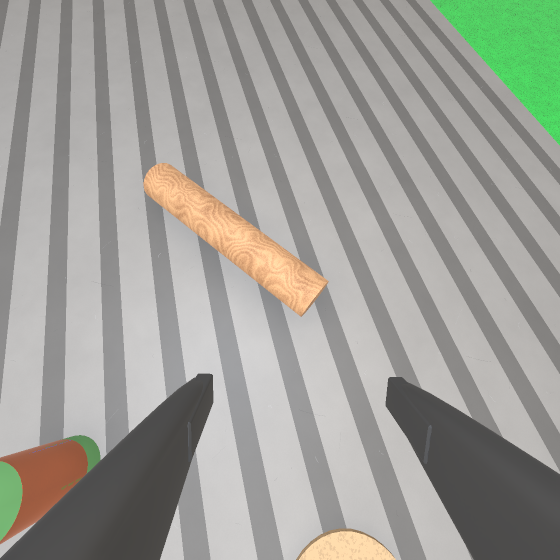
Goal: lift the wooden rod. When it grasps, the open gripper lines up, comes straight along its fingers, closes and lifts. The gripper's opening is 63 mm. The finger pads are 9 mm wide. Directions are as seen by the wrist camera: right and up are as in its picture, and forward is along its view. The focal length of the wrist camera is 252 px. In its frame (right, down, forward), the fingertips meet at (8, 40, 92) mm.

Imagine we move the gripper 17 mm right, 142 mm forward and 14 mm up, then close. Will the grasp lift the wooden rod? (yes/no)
no

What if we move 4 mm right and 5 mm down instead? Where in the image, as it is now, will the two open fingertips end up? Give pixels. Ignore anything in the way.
(225, 402) and (398, 404)

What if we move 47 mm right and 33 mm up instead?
(344, 297) and (515, 301)
